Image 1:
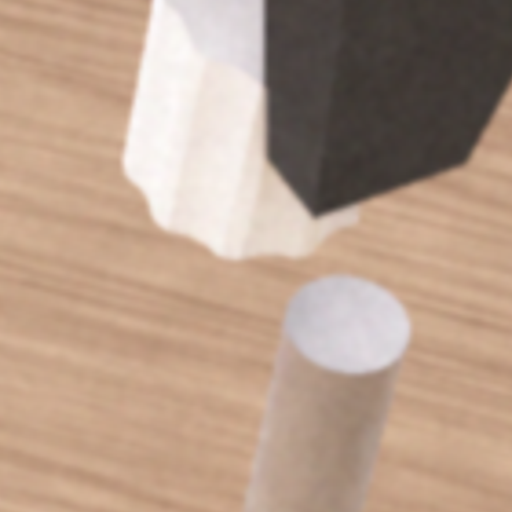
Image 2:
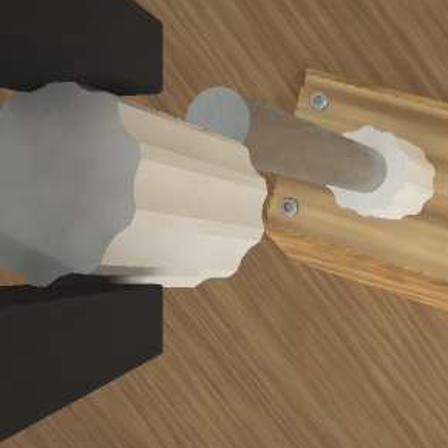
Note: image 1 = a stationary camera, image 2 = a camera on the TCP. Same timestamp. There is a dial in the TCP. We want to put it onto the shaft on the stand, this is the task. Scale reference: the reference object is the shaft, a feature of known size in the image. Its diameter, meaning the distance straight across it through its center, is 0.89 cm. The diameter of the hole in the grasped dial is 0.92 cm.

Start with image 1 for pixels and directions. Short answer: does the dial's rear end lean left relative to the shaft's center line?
No
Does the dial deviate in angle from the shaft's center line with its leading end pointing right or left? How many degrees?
2° left
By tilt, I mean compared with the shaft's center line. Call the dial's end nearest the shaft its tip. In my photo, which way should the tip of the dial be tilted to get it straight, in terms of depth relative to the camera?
Toward the camera
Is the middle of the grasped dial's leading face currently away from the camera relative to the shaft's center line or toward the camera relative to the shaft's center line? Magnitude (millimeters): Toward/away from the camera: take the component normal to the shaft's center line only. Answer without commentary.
6 mm away
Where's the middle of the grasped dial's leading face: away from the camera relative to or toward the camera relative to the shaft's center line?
Away
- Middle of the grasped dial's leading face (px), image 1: (247, 165)
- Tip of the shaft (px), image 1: (348, 324)
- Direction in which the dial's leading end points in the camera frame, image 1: [-0.31, 0.58, 0.75]
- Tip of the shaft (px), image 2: (217, 122)
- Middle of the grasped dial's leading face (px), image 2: (197, 207)
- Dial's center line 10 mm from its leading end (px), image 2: (127, 194)
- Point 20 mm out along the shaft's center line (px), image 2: (80, 79)
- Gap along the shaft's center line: 7 mm
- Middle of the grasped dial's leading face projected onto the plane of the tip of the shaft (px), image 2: (236, 211)
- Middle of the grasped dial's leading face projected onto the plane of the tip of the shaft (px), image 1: (235, 231)
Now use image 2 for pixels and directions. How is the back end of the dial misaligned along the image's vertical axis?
Tilted up
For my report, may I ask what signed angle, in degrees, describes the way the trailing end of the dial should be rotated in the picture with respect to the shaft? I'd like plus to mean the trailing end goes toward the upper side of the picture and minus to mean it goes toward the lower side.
-3°
